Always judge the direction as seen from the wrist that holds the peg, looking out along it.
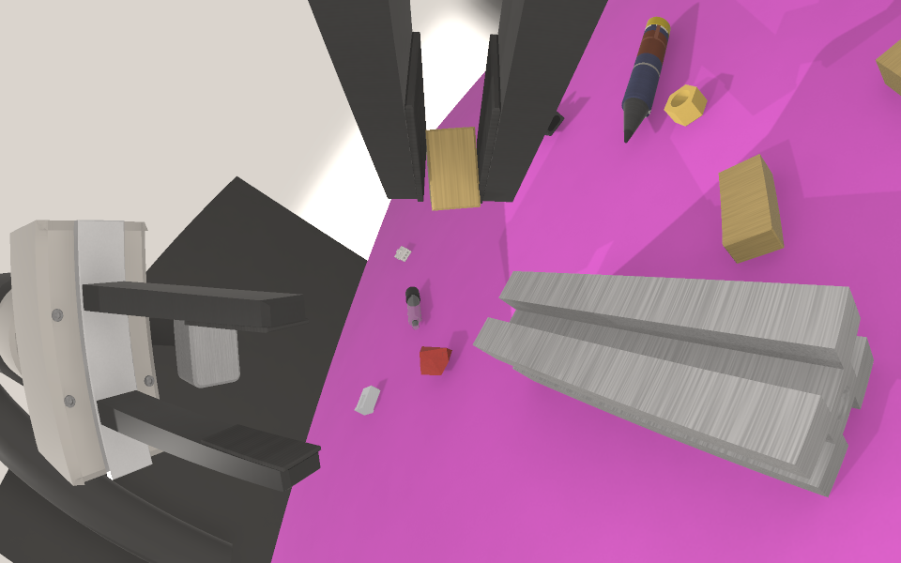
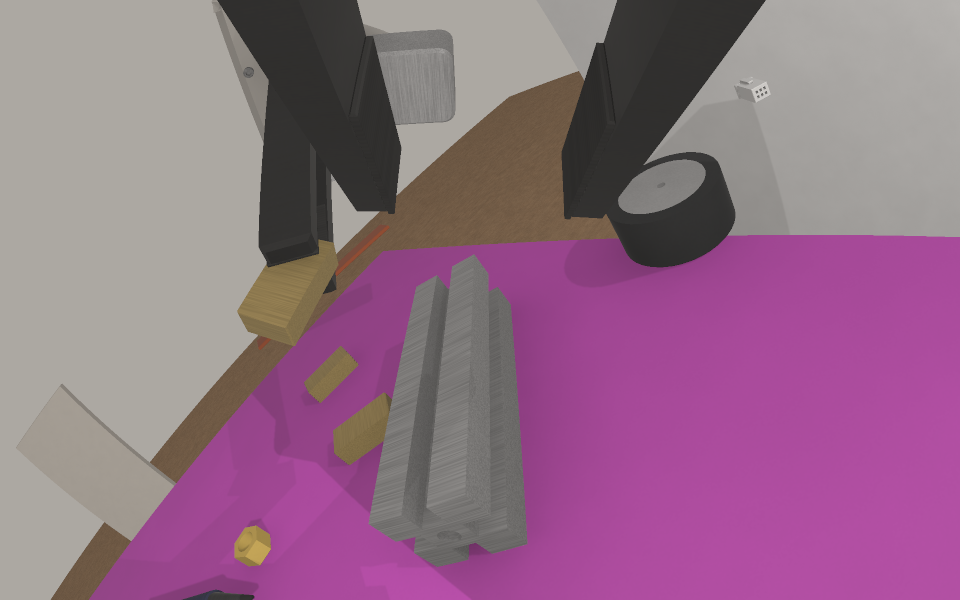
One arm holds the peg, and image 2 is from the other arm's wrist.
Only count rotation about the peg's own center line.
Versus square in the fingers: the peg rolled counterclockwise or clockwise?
counterclockwise
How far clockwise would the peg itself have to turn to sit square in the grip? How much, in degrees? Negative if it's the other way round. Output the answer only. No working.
6.0
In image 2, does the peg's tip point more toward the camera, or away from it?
toward
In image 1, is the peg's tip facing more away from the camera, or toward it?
away
